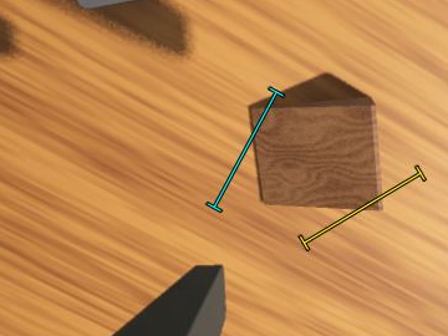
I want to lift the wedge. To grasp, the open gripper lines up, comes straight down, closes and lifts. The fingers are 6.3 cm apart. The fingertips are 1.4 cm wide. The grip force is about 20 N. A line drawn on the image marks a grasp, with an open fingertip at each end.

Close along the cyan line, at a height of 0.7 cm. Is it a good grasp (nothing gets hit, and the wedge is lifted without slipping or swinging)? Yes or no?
No
